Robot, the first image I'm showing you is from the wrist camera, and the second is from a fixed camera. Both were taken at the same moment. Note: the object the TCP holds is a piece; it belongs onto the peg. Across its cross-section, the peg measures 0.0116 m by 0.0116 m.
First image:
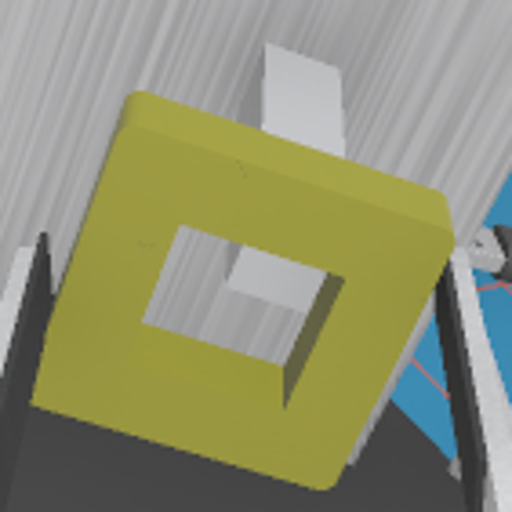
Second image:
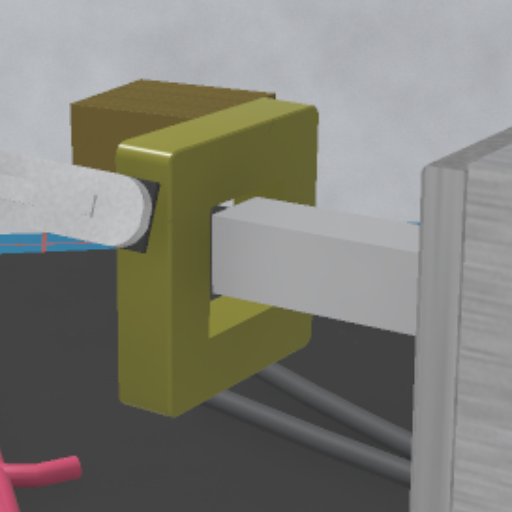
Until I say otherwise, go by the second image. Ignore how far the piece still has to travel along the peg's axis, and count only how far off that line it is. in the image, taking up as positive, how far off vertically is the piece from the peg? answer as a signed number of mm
-1.5 mm
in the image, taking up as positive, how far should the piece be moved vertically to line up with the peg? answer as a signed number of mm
+1.5 mm
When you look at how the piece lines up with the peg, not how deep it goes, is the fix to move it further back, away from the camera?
No
